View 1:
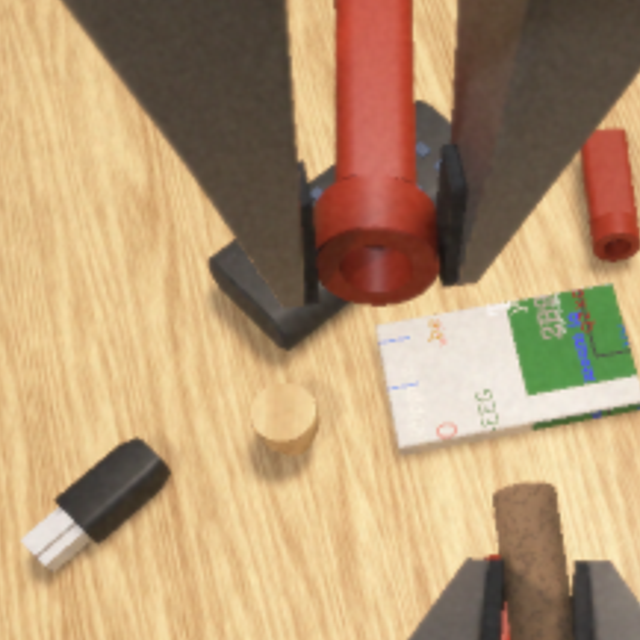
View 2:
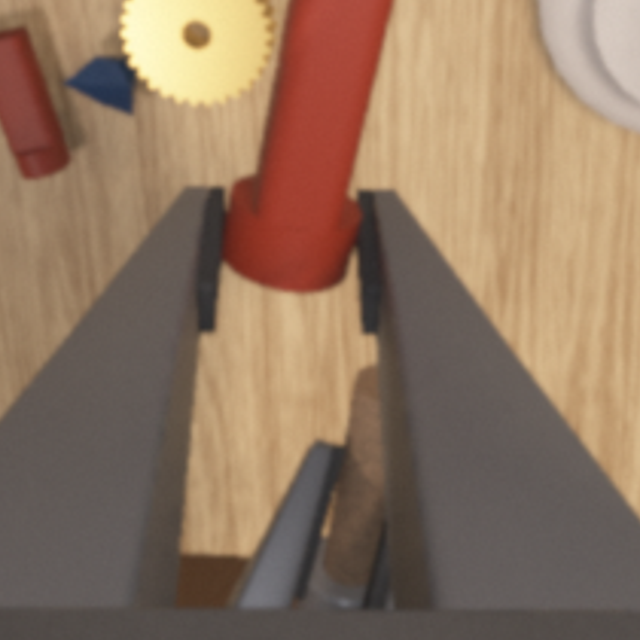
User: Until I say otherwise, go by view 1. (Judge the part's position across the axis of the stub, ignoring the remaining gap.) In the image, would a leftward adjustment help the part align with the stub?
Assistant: No
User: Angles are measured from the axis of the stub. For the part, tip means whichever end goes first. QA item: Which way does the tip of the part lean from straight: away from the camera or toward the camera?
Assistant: The tip leans 7° toward the camera.
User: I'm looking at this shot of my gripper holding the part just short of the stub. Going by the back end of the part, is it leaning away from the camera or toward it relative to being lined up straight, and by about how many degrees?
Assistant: Away from the camera, 7°
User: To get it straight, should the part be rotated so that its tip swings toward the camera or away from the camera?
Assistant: Away from the camera
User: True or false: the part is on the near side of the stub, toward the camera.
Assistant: True
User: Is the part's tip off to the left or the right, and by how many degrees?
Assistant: The left, 4°
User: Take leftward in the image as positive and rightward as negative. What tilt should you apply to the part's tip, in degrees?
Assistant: -4°
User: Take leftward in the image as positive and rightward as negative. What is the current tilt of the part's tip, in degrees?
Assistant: 4°
